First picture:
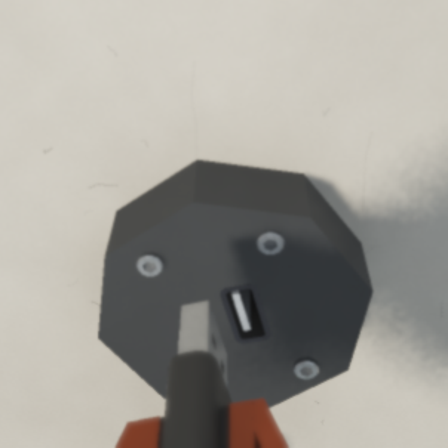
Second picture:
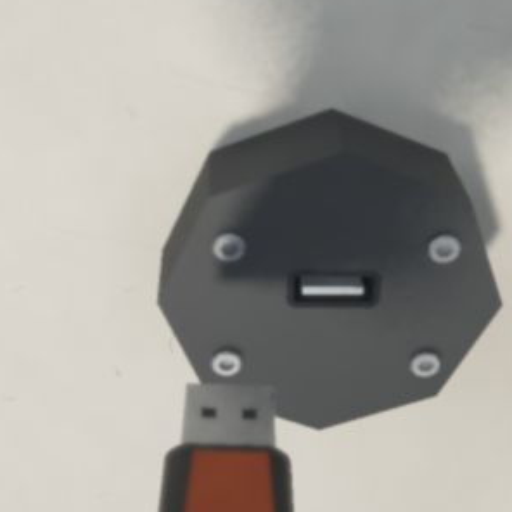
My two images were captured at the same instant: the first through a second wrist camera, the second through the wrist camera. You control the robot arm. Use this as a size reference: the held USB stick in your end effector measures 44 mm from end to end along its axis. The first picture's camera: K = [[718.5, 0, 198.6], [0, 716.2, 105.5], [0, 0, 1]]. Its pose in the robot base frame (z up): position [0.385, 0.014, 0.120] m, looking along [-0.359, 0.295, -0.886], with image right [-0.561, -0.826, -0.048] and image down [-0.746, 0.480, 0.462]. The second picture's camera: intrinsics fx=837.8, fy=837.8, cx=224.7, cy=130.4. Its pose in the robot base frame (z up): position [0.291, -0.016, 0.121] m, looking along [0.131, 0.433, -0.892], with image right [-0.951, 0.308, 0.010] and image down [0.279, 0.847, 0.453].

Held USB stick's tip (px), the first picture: [204, 330]
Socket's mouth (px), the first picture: [245, 314]
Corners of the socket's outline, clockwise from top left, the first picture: [225, 292], [251, 288], [266, 335], [240, 339]
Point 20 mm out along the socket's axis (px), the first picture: [247, 398]
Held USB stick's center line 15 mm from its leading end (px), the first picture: [202, 405]
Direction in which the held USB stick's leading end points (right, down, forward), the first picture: [0.03, -0.42, 0.91]
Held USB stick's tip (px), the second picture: [229, 395]
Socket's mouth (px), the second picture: [333, 289]
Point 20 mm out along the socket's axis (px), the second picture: [352, 380]
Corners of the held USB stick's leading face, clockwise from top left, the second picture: [186, 381], [273, 384], [272, 409], [186, 407]
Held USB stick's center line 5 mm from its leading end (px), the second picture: [228, 422]
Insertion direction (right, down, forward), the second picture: [-0.01, -0.45, 0.89]
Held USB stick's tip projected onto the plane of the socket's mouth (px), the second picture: [227, 303]
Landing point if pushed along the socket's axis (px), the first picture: [209, 251]
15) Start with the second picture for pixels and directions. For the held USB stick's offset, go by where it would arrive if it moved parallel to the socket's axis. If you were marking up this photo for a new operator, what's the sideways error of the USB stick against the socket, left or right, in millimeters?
Left, 17.0 mm
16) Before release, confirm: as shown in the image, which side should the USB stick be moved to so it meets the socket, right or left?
Right
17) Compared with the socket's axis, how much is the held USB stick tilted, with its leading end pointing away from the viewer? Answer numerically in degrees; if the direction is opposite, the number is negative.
2
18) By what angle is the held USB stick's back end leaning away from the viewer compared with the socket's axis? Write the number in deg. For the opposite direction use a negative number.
-2
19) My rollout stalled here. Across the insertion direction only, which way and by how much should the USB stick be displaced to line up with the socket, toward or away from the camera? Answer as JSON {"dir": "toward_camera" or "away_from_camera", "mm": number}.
{"dir": "toward_camera", "mm": 0.7}
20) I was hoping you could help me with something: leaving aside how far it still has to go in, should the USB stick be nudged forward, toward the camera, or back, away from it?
forward
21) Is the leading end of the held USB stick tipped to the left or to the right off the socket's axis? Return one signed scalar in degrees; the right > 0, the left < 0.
2
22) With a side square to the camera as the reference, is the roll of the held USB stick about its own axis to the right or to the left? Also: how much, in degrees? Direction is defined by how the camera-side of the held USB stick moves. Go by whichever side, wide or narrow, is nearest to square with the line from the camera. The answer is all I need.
0 degrees
